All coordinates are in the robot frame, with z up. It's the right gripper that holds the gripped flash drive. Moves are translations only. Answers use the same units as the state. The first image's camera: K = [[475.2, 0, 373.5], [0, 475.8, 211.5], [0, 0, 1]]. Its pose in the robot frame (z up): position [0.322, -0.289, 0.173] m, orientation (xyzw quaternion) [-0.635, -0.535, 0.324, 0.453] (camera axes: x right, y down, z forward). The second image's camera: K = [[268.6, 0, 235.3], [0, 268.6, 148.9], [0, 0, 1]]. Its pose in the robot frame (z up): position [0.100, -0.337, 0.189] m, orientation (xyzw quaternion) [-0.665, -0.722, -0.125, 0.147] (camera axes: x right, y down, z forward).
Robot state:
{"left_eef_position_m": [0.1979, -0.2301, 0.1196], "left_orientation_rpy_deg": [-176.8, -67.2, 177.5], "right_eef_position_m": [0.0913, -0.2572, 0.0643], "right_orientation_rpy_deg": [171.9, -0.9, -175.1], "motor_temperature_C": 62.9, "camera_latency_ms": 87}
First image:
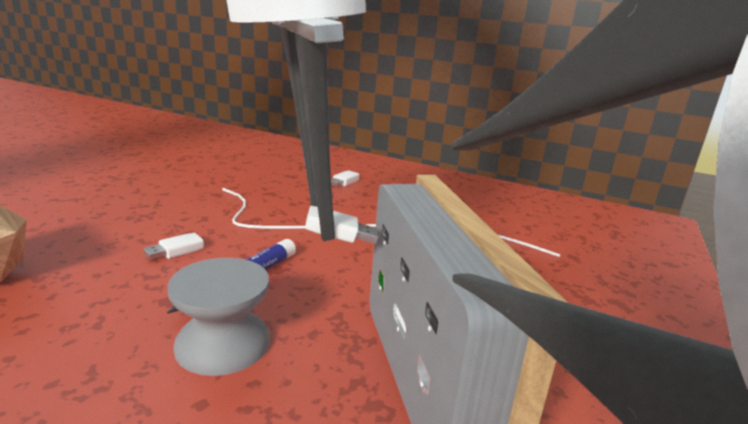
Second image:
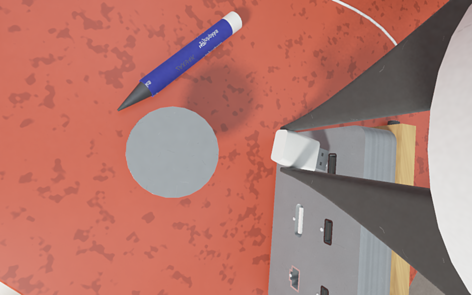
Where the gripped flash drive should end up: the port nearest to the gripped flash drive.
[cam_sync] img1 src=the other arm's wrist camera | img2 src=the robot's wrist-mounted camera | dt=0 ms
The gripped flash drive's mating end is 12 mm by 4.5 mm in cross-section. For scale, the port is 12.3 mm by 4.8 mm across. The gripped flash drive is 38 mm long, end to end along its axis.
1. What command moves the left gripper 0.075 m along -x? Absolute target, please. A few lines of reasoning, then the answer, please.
Now at [0.1979, -0.2301, 0.1196]
Move by [-0.0750, 0.0000, 0.0000]
x: 0.1979 - 0.0750 = 0.1229
y: -0.2301 + 0.0000 = -0.2301
z: 0.1196 + 0.0000 = 0.1196
Answer: [0.1229, -0.2301, 0.1196]
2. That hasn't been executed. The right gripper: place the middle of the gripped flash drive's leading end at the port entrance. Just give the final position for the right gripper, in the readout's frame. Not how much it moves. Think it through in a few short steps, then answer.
Now at [0.0913, -0.2572, 0.0643]
Move by [0.0023, 0.0042, 0.0019]
x: 0.0913 + 0.0023 = 0.0936
y: -0.2572 + 0.0042 = -0.2530
z: 0.0643 + 0.0019 = 0.0662
Answer: [0.0936, -0.2530, 0.0662]
